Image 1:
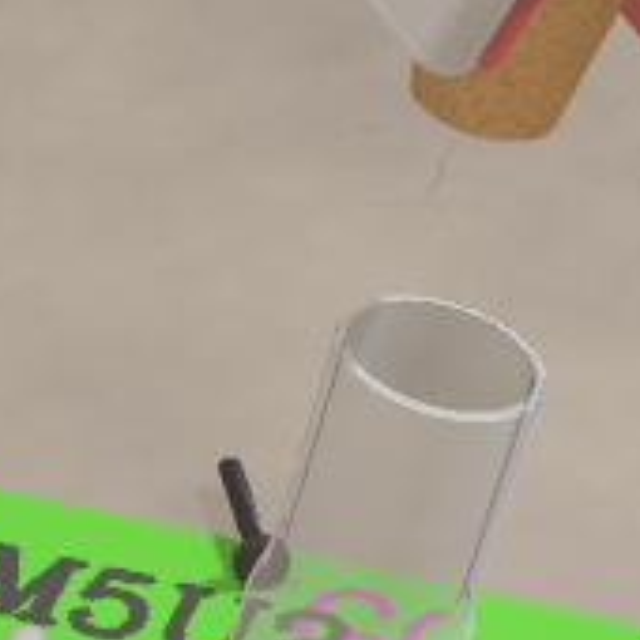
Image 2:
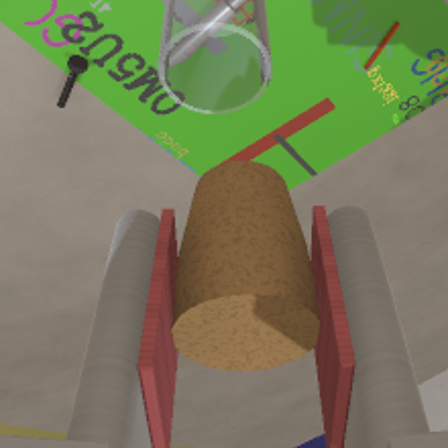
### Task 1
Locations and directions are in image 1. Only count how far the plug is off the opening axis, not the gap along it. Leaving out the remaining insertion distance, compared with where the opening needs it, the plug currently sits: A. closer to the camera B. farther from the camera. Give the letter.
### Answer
A
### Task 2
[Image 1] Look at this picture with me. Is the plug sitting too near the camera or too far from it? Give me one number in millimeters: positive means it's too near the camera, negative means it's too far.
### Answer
+3.1 mm
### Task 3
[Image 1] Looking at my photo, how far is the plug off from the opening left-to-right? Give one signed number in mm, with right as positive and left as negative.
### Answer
-4.8 mm
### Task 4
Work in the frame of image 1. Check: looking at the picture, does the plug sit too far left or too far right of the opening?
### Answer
Too far left
